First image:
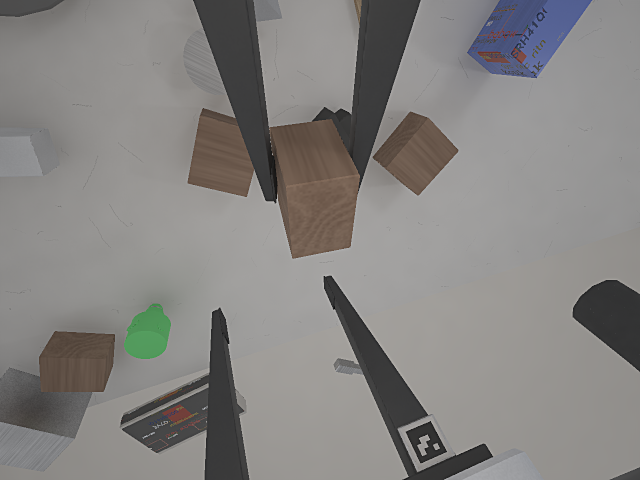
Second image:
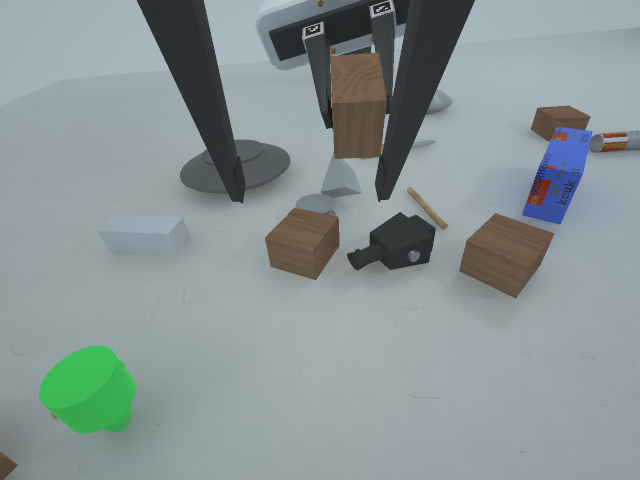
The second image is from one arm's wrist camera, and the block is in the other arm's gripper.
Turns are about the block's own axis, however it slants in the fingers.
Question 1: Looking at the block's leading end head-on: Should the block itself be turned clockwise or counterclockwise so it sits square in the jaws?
Counterclockwise

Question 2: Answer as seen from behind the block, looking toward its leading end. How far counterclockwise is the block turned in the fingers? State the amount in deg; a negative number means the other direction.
13
